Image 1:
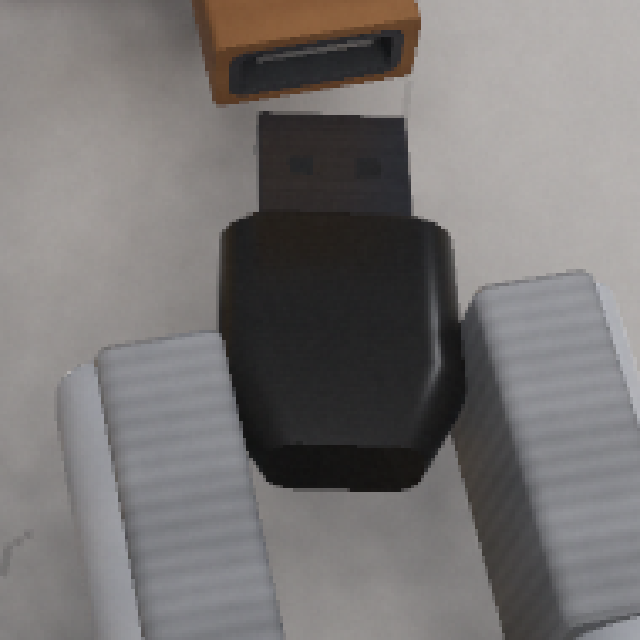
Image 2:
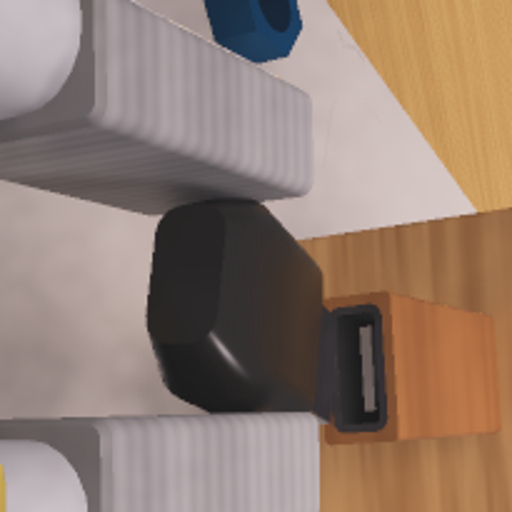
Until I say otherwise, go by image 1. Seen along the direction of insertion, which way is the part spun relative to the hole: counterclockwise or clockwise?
It's spun clockwise.
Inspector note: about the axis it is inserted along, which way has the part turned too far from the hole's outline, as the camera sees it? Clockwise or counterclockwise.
clockwise
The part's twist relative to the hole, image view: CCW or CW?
CW
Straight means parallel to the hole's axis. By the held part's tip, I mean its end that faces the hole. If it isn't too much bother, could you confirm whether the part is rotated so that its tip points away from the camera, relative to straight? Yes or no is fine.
Yes
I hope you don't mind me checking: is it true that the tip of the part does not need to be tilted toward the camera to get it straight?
No
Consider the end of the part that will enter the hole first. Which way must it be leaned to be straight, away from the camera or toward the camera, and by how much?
Toward the camera, 14°
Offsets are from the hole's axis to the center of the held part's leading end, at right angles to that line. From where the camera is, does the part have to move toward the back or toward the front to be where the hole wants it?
front
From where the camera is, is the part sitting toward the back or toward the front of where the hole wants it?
back
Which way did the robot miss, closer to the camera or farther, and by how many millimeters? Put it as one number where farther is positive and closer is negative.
+2.5 mm
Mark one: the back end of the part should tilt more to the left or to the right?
right
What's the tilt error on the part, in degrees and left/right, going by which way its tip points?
9° right
